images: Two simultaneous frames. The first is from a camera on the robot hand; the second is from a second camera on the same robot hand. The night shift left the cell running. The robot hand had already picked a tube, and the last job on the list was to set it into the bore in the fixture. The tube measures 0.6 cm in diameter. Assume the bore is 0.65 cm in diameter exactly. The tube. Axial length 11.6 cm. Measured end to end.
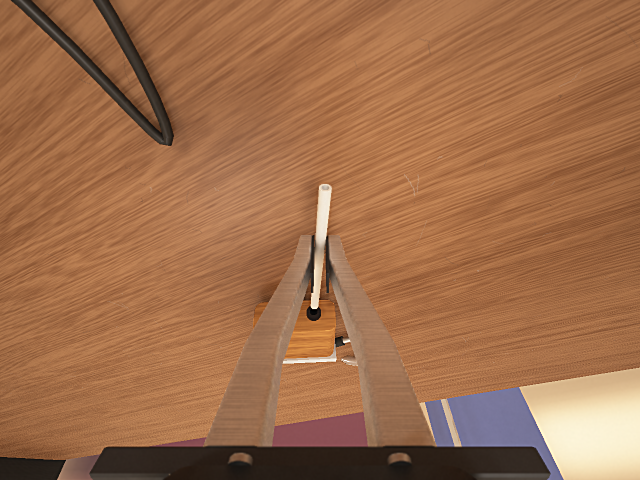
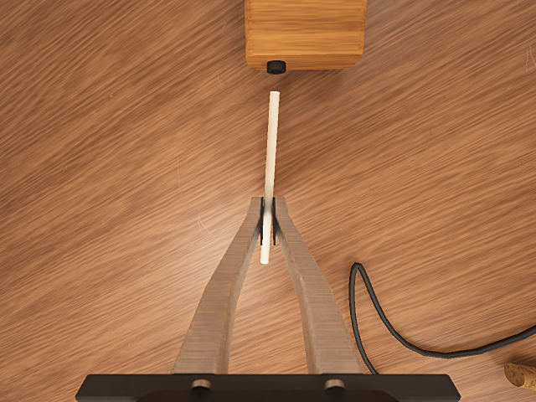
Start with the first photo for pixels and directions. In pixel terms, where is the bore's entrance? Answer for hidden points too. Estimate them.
[313, 311]
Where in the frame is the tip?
[314, 305]
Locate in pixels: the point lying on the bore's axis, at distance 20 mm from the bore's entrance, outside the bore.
[313, 298]
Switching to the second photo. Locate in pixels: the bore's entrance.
[276, 71]
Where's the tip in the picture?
[274, 92]
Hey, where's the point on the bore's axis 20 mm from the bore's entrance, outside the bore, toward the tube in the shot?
[275, 105]
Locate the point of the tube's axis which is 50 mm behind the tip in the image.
[270, 171]
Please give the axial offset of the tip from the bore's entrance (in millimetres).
12 mm
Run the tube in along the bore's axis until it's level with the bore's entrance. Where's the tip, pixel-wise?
[274, 70]
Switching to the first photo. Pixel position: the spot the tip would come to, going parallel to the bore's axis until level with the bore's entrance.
[314, 313]
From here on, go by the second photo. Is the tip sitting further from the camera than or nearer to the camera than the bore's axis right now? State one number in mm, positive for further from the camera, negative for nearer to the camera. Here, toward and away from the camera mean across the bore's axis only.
-2
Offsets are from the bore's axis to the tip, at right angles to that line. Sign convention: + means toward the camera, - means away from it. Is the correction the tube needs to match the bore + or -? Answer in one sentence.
The correction is -.
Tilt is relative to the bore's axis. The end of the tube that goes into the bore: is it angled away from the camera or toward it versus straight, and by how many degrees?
Away from the camera, 1.9°
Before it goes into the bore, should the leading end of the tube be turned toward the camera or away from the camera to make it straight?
toward
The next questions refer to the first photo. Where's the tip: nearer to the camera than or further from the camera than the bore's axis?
Nearer
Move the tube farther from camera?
Yes
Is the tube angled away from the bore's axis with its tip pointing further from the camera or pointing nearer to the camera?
Further
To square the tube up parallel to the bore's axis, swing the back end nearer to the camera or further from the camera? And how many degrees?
Further, 2.0°
